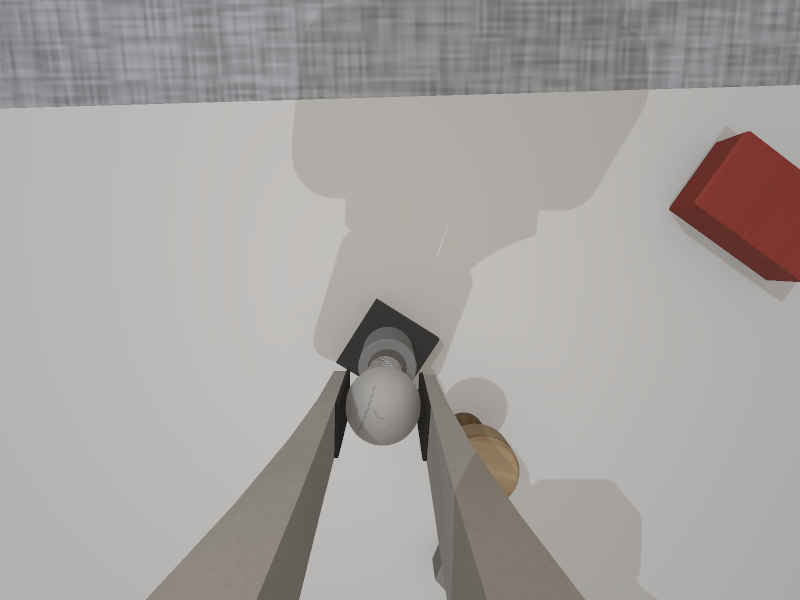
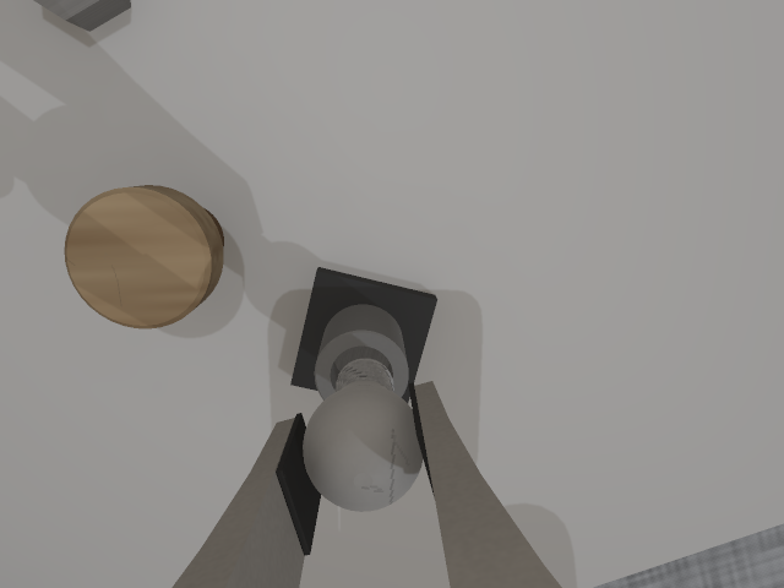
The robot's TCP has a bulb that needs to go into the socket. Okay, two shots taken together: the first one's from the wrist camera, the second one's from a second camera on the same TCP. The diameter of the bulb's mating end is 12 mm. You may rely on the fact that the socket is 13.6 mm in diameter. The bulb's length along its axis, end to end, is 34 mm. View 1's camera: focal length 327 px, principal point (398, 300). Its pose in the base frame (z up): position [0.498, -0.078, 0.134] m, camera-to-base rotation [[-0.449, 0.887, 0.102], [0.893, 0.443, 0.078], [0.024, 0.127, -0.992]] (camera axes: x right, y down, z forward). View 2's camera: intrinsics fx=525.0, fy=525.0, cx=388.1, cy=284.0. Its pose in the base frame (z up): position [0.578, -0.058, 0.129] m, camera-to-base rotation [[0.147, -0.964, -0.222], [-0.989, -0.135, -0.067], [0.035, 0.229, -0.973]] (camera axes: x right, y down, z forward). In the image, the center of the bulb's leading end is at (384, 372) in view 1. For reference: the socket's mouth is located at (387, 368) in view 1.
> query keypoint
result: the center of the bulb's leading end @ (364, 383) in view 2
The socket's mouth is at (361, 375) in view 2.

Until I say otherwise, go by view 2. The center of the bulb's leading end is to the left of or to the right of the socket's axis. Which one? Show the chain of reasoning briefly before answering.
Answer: Leading end at (364, 383), socket at (361, 375)
Gap along the axis ≈ 4.4 mm
Pushed straight in, it lands at (365, 375)
Its miss has a component of 3.4 px right
Scale that way ≈ 4.63 px/mm
Offset = 3.4 / 4.63 = 0.7 mm
=> right
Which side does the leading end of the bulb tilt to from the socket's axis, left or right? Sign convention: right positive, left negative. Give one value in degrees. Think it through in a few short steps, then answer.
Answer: Leading end at (364, 383)
30 mm back along its center line: (363, 464)
If it were straight, that would be at (363, 464)
The difference has a component of 0.3 px right
At about 6.56 px/mm, that's 0.3 / 6.56 = 0.0 mm
Its back end leans asin(0.0 / 30) = 0° that way
=> 0
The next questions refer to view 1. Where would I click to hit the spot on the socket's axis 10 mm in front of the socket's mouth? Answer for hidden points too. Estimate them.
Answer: (387, 378)
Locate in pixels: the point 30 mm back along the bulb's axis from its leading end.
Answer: (382, 414)
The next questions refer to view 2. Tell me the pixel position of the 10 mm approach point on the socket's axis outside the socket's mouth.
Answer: (360, 395)
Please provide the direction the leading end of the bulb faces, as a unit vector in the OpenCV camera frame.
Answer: [-0.04, -0.23, 0.97]
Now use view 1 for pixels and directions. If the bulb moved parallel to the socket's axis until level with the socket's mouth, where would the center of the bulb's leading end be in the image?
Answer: (385, 367)
